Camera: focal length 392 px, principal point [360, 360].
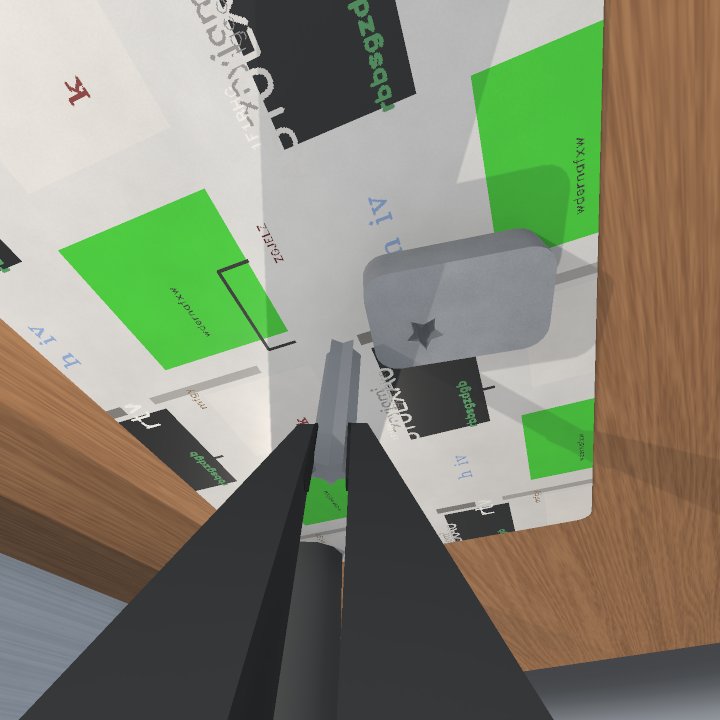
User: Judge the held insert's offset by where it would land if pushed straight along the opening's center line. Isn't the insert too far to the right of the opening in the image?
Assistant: No
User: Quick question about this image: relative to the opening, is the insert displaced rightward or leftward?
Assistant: It's displaced leftward.
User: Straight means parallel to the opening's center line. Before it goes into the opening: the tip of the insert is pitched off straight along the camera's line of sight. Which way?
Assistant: Toward the lens
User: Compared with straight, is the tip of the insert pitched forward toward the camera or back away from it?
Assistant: The tip is pitched forward toward the camera.
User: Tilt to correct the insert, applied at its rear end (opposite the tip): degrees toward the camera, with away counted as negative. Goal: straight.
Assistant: 4.0°
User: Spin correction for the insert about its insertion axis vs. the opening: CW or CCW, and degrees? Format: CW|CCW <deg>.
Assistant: CCW 10.6
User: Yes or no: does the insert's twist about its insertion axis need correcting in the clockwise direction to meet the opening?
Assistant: No
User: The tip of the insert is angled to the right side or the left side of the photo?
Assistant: It is angled to the right side.
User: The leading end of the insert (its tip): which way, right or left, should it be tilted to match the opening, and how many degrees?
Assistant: Left, 3.8°
